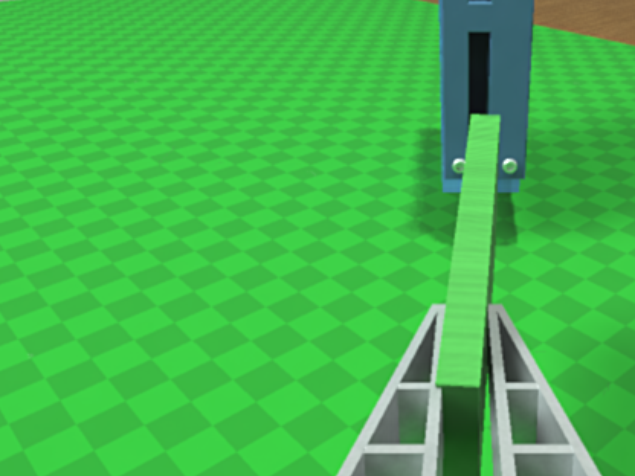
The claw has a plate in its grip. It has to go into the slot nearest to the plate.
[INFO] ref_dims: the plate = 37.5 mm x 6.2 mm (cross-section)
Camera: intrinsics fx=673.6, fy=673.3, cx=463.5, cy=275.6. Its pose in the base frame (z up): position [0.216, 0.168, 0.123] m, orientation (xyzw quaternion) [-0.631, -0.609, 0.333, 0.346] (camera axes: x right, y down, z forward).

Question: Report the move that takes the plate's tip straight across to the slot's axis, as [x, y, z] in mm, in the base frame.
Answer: [0.0, 0.0, 0.0]
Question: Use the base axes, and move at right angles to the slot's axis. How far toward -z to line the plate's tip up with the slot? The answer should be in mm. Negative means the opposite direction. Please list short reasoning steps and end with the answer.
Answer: Move to the right ≈ 0.0 mm, along [0.04, 1.00, 0.07]
Move away from the viewer ≈ 0.0 mm, along [0.00, 0.07, -1.00]
z: 0.0 × 0.07 + 0.0 × -1.0 = 0.0 mm
Final answer: 0.0
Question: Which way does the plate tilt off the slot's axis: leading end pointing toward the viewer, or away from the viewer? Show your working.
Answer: Leading end at (484, 185)
50 mm back along its center line: (469, 350)
If it were straight, that would be at (491, 310)
The difference has a component of 43.0 px away from the viewer
At about 4.55 px/mm, that's 43.0 / 4.55 = 9.5 mm
Its back end leans asin(9.5 / 50) = 11° that way, so its leading end points toward the viewer
Final answer: toward
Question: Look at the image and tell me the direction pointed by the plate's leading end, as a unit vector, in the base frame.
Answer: [-0.97, 0.11, 0.20]
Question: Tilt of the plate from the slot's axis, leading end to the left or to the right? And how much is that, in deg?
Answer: right, 5°
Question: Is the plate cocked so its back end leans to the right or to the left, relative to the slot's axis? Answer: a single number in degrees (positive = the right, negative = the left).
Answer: -5
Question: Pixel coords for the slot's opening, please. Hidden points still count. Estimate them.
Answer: (478, 94)
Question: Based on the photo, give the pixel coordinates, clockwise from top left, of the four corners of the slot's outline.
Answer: (468, 32), (490, 32), (488, 150), (468, 150)
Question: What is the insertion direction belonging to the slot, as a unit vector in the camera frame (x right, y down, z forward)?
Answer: [0.00, -0.54, 0.84]
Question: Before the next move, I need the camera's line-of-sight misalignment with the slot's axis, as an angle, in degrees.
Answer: 18°
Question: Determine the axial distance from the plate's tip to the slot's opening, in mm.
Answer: 68.4 mm
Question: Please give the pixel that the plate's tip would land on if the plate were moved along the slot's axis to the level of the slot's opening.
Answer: (478, 94)
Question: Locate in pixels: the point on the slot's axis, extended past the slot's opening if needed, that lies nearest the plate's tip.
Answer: (484, 185)
